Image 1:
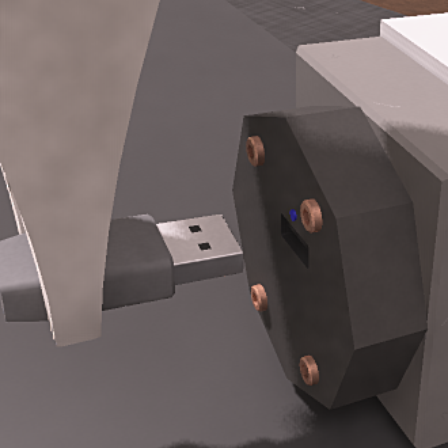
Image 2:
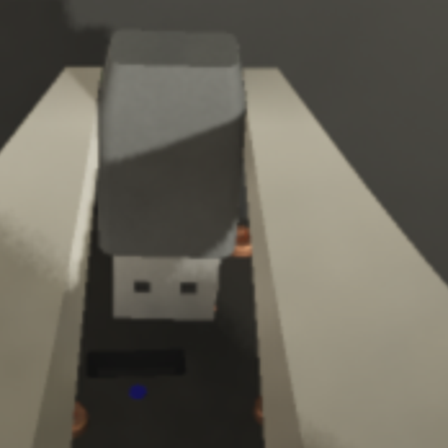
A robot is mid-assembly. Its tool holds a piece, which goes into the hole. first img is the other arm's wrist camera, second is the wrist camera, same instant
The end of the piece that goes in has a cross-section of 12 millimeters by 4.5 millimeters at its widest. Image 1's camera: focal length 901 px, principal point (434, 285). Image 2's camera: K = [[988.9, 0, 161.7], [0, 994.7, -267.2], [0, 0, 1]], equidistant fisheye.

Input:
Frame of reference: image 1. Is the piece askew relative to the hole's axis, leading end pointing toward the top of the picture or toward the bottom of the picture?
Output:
Down

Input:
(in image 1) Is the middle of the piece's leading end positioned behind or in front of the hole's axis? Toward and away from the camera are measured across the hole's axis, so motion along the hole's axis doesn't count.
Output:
Behind

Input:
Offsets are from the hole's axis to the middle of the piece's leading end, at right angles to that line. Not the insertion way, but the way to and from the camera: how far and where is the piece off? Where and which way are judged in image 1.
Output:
3 mm too far from the camera

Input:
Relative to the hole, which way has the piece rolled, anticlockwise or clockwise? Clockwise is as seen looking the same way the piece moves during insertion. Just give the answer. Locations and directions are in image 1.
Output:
Clockwise
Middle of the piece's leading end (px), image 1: (232, 242)
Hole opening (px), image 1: (294, 240)
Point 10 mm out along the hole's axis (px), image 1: (239, 252)
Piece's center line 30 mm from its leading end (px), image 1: (48, 274)
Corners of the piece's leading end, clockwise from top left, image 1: (221, 213), (244, 252), (243, 273), (221, 234)
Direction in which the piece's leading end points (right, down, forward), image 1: [0.87, -0.19, 0.46]
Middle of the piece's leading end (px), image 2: (164, 307)
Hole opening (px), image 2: (135, 363)
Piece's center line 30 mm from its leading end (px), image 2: (172, 108)
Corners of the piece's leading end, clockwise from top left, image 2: (114, 292), (213, 295), (214, 321), (112, 318)
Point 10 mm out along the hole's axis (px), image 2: (134, 309)
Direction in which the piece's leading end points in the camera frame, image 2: [-0.03, 0.98, 0.22]
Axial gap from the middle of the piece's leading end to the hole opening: 10 mm
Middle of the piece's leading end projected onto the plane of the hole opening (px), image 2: (163, 361)
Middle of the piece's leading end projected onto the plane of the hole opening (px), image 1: (286, 231)

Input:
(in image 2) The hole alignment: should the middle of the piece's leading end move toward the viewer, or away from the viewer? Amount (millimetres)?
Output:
0 mm
